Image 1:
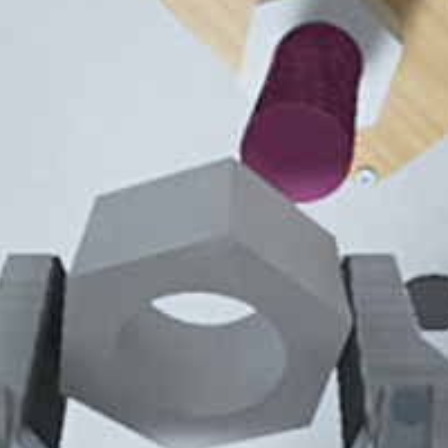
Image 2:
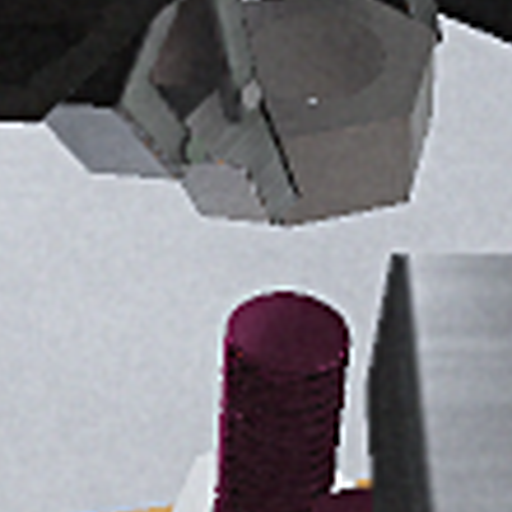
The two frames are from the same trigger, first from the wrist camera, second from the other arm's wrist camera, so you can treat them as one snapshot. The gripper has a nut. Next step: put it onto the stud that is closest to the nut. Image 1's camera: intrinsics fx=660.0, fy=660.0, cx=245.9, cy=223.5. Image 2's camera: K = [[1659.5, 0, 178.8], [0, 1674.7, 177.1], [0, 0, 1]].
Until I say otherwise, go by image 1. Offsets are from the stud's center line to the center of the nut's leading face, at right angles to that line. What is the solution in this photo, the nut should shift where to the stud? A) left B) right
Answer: B
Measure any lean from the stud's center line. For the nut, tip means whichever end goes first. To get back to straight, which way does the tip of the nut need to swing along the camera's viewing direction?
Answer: Toward the camera
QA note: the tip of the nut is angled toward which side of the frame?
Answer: Left
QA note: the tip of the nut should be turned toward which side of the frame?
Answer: Right
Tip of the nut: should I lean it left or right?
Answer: Right.
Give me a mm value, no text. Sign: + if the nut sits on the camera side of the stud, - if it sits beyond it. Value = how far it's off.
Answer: -6.2
